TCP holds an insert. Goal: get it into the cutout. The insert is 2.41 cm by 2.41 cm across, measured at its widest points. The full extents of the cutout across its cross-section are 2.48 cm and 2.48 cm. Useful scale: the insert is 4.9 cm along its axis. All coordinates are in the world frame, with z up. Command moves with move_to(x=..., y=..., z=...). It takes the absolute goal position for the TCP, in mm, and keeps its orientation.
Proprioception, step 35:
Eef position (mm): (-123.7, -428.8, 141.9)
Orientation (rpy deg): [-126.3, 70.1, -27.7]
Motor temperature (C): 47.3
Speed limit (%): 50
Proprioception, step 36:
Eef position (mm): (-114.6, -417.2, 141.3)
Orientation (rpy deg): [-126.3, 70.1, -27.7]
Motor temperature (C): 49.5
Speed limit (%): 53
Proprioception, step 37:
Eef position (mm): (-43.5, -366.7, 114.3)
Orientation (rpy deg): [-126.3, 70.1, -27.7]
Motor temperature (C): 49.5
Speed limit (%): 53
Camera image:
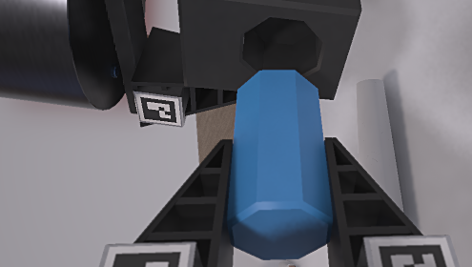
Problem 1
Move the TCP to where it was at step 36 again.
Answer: move_to(x=-114.6, y=-417.2, z=141.3)
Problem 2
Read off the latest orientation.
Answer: [-126.3, 70.1, -27.7]
